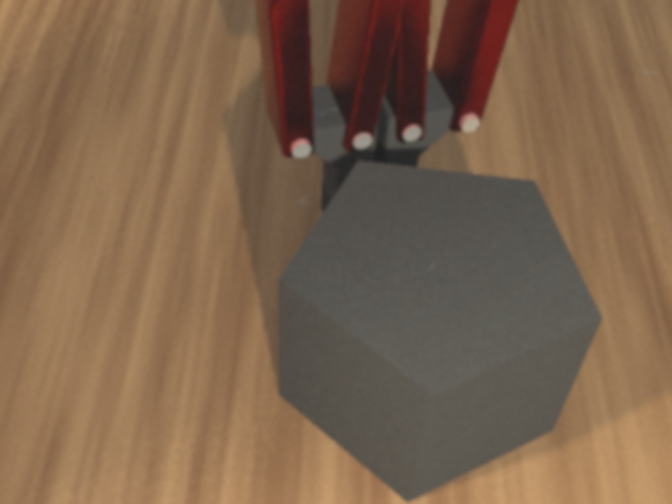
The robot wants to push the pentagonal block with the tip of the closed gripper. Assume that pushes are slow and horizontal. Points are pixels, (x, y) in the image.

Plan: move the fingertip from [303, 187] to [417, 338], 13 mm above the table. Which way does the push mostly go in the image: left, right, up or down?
down

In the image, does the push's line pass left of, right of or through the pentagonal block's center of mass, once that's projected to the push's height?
Through it

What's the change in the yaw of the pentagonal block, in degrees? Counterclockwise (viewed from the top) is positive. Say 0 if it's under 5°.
0
